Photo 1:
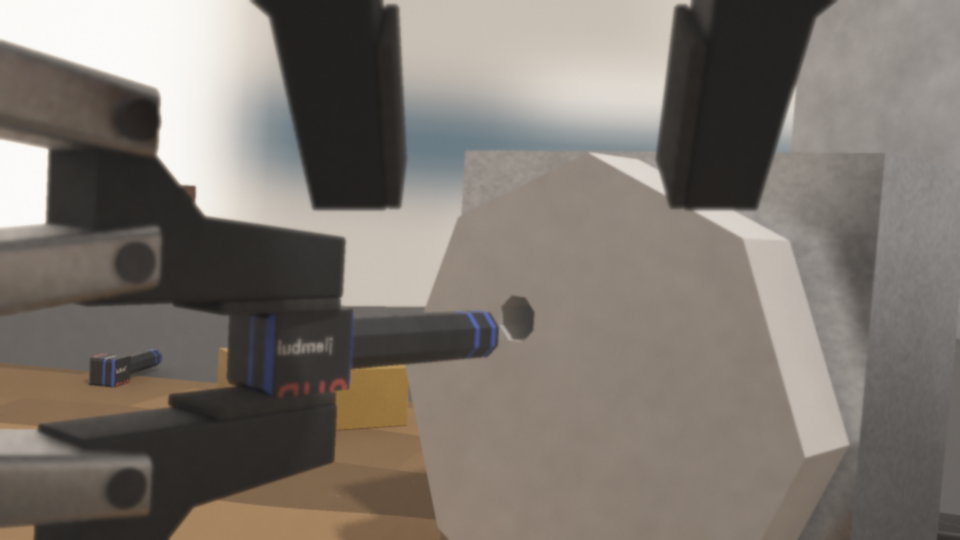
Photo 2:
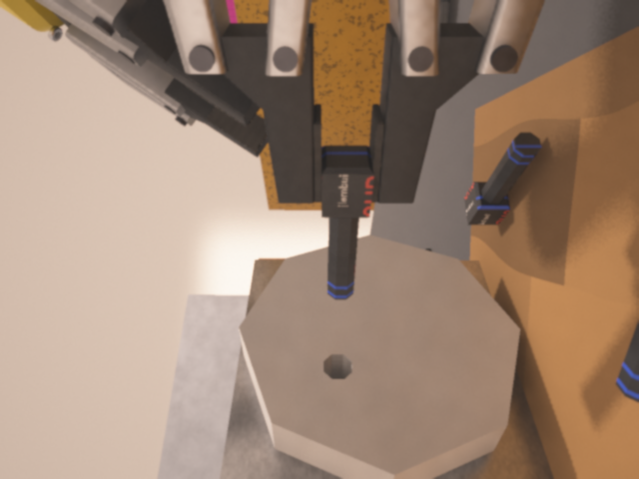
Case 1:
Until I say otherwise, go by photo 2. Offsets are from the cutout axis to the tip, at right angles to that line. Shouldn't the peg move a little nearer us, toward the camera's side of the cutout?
Yes
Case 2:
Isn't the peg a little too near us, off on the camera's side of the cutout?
No
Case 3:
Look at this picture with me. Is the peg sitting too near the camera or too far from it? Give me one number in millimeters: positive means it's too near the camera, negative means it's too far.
-11 mm
